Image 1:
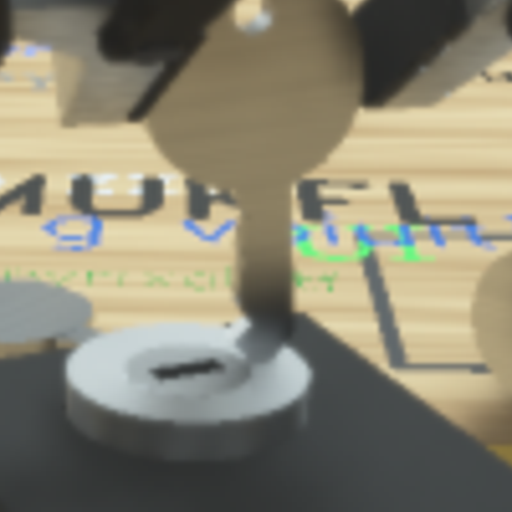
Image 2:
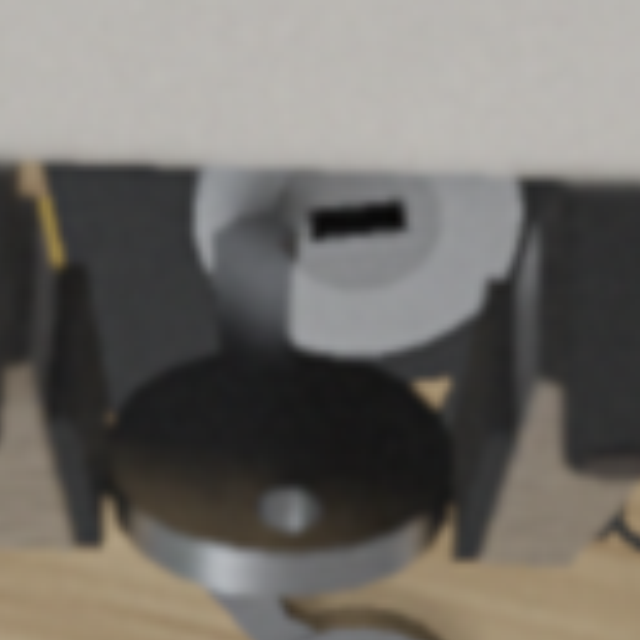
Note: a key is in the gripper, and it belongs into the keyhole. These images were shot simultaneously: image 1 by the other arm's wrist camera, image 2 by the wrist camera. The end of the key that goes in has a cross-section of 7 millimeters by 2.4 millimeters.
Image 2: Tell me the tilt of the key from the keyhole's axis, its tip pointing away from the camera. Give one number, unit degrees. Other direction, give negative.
0
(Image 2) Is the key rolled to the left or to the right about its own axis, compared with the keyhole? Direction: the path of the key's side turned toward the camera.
Right
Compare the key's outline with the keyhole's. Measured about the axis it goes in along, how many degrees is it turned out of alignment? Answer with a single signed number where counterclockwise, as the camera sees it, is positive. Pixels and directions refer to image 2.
-9 degrees
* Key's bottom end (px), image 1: [259, 358]
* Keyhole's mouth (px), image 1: [188, 369]
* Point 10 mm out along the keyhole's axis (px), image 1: [191, 279]
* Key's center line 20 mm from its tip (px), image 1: [254, 178]
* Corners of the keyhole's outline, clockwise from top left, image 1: [147, 369], [214, 358], [228, 370], [160, 381]
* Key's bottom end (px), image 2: [255, 226]
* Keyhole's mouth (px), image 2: [357, 220]
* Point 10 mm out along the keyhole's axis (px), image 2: [359, 290]
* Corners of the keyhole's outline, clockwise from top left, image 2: [305, 208], [405, 197], [409, 231], [310, 242]
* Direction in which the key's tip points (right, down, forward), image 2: [-0.06, -0.60, 0.80]
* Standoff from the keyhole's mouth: 0.2 mm
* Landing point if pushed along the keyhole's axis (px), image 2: [255, 225]
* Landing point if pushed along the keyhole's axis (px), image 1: [258, 360]
